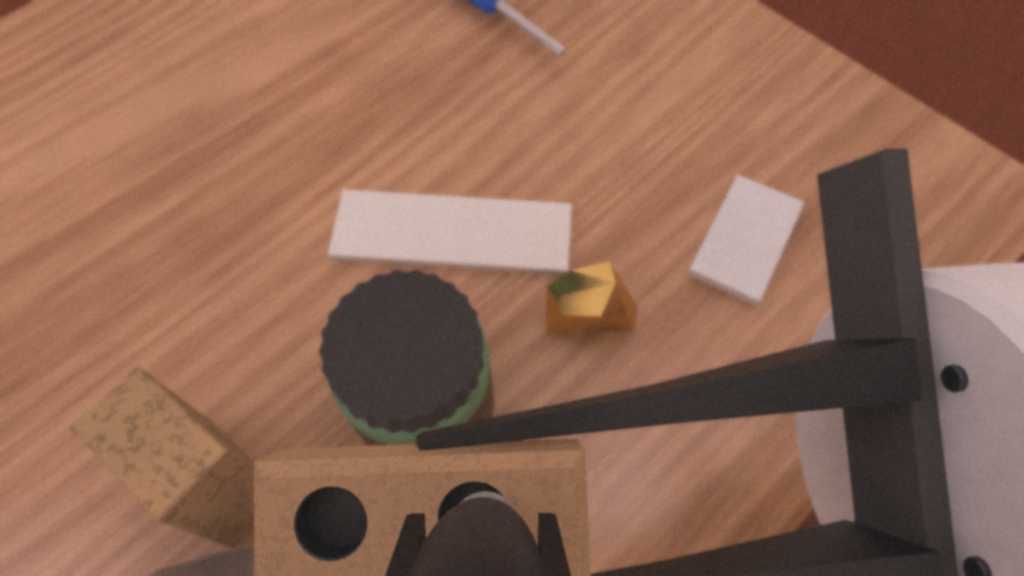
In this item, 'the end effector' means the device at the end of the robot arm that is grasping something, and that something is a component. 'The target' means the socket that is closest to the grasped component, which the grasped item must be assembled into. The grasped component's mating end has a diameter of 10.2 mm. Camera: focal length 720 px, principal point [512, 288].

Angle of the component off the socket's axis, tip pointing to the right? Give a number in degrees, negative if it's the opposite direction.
0
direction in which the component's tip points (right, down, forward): [0.00, 0.07, 1.00]
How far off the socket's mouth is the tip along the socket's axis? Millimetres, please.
Unclear from nearly end-on: roughly 0 to 8 mm. A look from the side would help.
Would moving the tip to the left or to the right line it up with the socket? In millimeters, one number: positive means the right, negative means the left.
-2
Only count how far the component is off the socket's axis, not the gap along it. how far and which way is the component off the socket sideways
2 mm right
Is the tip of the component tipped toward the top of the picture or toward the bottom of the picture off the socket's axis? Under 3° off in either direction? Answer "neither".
neither
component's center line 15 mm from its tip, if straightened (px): [482, 551]
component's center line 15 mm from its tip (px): [481, 551]
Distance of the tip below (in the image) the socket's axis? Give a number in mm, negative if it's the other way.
0
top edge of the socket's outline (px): [474, 483]
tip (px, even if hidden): [485, 522]
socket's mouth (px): [474, 518]
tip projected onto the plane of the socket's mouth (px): [486, 520]
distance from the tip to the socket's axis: 2 mm
